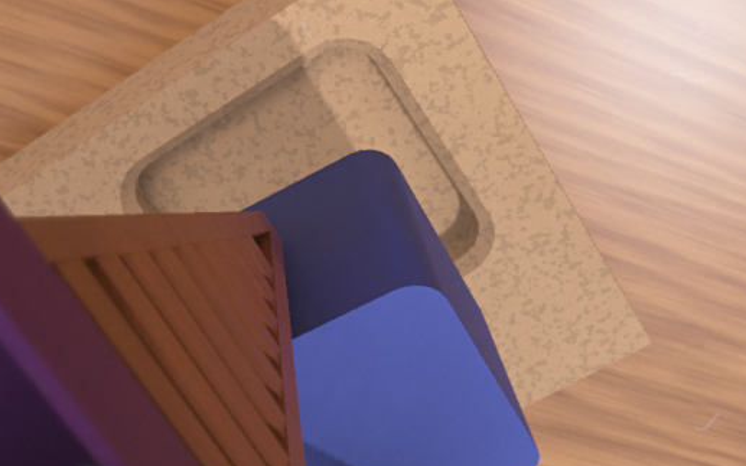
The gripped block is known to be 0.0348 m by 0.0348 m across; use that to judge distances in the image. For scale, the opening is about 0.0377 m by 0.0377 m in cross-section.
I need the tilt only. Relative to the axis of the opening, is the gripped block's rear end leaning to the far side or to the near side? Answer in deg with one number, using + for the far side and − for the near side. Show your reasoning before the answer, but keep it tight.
If it were straight, the gripped block would be seen about 36° from end-on
It's seen about 43° from end-on
Its rear end leans 43 - 36 = 7° to the far side, so its leading end points to the near side
Final answer: +7
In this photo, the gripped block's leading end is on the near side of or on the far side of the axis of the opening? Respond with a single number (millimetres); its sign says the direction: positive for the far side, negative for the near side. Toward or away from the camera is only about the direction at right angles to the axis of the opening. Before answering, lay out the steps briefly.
Leading end at [313, 305], opening at [312, 219]
Gap along the axis ≈ 19.2 mm
Pushed straight in, it lands at [304, 224]
Its miss has a component of 4.0 px to the far side
Scale that way ≈ 6.23 px/mm
Offset = 4.0 / 6.23 = 0.6 mm
Final answer: +0.6
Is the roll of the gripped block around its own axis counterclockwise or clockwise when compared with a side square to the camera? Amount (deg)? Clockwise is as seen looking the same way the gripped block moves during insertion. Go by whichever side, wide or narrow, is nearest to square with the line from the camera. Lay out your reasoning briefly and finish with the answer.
Across its leading end, its midline runs from [192, 364] to [442, 242]
Square to the camera, that would run from [175, 335] to [452, 274]
So it's rolled about 18° counterclockwise
Final answer: 18 deg counterclockwise
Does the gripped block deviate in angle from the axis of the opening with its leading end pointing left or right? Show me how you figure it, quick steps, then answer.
Leading end at [313, 305]
20 mm back along its center line: [340, 428]
If it were straight, that would be at [326, 414]
The difference has a component of 12.8 px right
At about 9.36 px/mm, that's 12.8 / 9.36 = 1.4 mm
Its rear end leans asin(1.4 / 20) = 4° that way, so its leading end points left
Final answer: Left
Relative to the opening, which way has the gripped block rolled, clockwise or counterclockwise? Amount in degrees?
5 deg clockwise
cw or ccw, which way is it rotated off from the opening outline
cw
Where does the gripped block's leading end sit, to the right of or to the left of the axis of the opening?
Left
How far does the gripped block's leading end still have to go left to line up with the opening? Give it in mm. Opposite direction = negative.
-1.1
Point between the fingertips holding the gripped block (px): [328, 386]
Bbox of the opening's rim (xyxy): [117, 35, 495, 368]
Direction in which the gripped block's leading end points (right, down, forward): [-0.14, -0.65, 0.75]
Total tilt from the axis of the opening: 8 deg
